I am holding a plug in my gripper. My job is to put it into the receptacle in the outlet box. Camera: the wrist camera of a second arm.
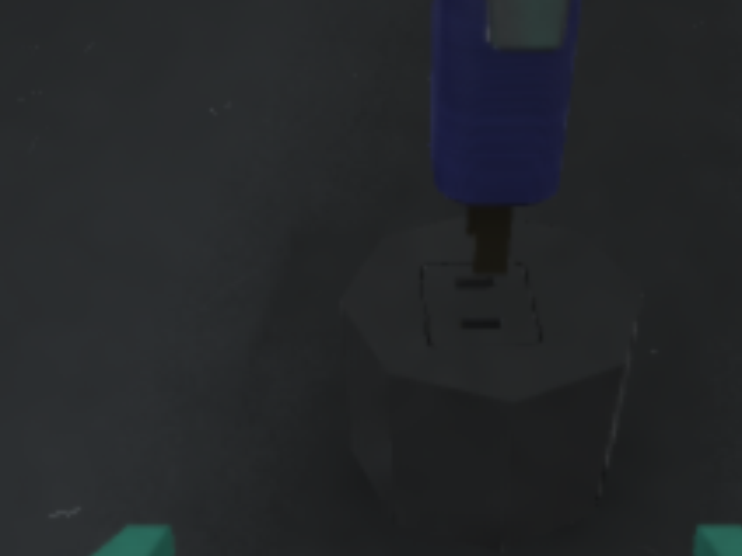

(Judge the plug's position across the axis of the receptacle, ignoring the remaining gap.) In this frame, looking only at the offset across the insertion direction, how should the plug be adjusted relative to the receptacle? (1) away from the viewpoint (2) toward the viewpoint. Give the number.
2
